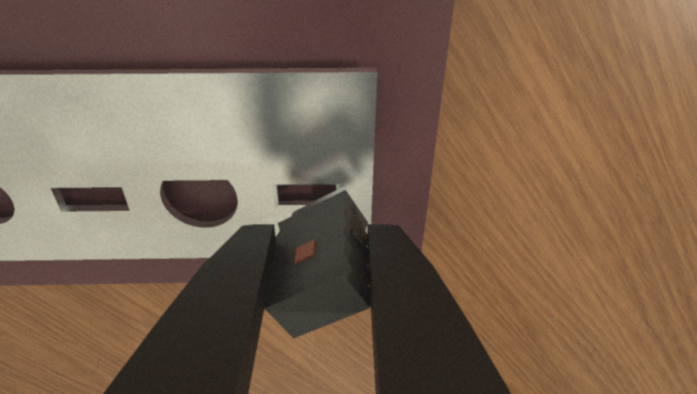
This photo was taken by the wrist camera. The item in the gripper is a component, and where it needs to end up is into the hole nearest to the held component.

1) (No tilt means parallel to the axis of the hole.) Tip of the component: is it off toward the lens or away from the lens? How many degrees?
Away from the lens, 2°
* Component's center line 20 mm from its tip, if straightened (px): x=322, y=259
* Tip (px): x=323, y=207
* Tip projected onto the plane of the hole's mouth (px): x=324, y=196

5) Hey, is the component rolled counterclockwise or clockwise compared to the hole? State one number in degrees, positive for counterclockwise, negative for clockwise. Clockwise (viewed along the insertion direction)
+30

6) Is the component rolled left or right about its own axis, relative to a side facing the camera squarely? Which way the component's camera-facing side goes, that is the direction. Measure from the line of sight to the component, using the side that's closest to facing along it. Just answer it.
Left

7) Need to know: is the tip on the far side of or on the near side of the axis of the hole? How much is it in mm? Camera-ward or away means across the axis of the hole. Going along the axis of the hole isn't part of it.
Near side, 1 mm
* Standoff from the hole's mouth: 5 mm
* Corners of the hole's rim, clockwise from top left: x=276, y=187, x=336, y=186, x=336, y=206, x=278, y=207
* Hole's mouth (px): x=306, y=197

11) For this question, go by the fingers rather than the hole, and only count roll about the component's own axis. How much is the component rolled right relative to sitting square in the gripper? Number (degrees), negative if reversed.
-30
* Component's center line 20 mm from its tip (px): x=320, y=257
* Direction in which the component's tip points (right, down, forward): [0.00, -0.55, 0.83]
